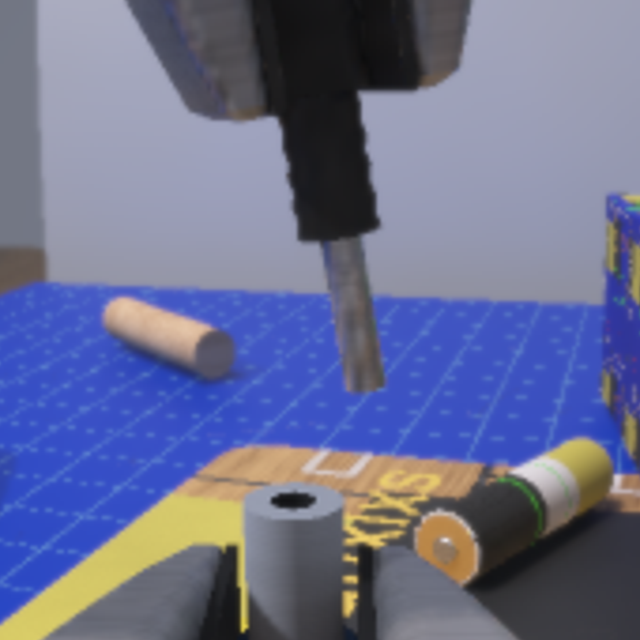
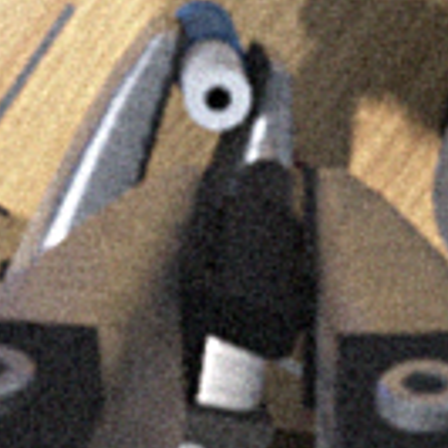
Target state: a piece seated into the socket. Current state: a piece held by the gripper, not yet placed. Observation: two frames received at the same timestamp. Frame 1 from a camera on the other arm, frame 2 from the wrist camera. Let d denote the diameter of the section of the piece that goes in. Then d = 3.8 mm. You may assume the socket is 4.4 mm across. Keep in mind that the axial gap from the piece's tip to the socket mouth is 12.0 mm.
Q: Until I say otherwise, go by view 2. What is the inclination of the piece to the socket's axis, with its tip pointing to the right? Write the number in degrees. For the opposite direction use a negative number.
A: 9
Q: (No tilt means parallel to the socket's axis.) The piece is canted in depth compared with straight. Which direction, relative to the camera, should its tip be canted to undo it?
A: Toward the camera
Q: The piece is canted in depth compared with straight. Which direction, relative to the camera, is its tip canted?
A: Away from the camera
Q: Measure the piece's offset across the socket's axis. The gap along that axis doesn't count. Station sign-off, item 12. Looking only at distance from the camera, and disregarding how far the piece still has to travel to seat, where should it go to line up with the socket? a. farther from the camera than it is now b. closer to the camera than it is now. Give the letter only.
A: b
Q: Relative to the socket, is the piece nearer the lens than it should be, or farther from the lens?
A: Farther
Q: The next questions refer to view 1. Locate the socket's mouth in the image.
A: (293, 500)
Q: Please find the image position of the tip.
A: (366, 386)
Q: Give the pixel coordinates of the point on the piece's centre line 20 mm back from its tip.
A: (330, 176)
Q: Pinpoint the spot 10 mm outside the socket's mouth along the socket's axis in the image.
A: (291, 403)
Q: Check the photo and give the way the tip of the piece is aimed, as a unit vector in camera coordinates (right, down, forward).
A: [0.16, 0.96, 0.22]
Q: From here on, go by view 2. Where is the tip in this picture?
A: (268, 146)
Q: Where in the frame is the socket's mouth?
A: (218, 99)
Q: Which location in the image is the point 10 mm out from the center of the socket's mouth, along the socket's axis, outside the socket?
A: (223, 121)
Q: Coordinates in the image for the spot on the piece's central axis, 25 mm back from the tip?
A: (261, 216)
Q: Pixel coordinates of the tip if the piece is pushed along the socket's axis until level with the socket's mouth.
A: (258, 119)
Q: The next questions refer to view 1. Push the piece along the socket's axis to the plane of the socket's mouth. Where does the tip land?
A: (366, 505)
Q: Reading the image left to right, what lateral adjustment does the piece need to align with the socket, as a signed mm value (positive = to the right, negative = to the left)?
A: -7.1 mm
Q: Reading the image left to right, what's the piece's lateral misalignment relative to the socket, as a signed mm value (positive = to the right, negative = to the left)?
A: +7.1 mm
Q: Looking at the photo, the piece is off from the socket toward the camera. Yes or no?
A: Yes
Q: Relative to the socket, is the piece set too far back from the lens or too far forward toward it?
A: Too far forward toward the lens, 1.5 mm.
